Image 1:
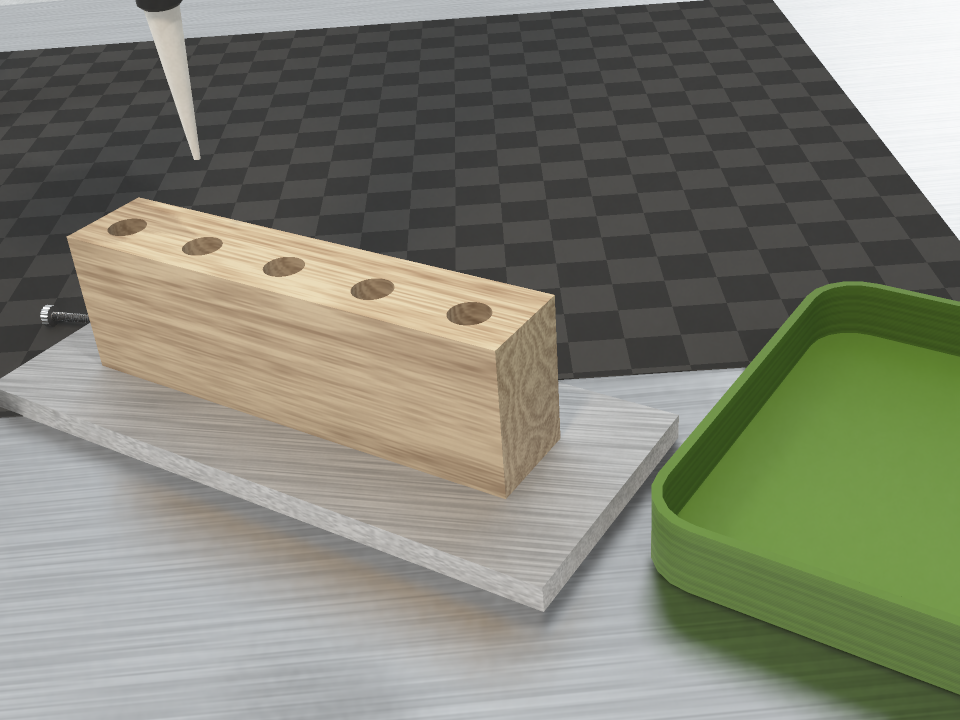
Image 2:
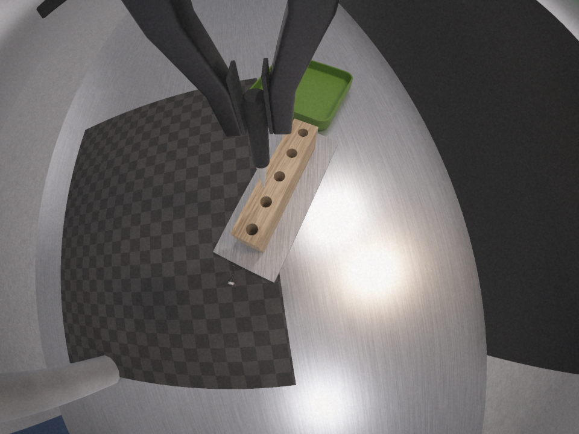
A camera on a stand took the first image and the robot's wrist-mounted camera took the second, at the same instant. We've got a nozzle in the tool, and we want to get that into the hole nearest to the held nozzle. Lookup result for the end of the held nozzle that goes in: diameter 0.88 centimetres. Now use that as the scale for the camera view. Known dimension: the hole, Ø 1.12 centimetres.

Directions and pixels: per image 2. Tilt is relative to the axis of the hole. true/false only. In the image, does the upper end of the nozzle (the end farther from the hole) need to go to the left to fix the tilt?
true
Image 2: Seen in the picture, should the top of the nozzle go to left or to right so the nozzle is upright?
left
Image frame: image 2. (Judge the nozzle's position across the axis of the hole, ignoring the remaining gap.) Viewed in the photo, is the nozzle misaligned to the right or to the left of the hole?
Right
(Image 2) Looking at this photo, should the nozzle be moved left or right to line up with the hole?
It should be moved left.
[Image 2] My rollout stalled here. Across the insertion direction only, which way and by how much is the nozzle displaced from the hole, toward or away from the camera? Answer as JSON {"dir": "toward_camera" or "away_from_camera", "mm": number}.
{"dir": "away_from_camera", "mm": 4}
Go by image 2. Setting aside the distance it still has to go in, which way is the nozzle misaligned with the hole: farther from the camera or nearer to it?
Farther
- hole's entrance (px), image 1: (202, 246)
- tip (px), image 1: (197, 158)
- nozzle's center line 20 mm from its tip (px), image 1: (180, 87)
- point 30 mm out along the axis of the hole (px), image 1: (180, 143)
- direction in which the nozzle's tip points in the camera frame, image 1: [0.07, 0.80, 0.59]
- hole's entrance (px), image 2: (266, 201)
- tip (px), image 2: (263, 186)
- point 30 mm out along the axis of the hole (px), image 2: (262, 189)
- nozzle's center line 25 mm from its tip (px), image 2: (262, 172)
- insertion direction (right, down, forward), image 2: [0.01, 0.28, 0.96]
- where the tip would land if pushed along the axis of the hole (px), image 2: (267, 197)
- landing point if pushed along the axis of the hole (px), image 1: (215, 247)
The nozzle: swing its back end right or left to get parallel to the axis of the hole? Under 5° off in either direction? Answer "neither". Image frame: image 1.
neither
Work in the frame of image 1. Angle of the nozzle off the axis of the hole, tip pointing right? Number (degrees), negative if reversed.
+1
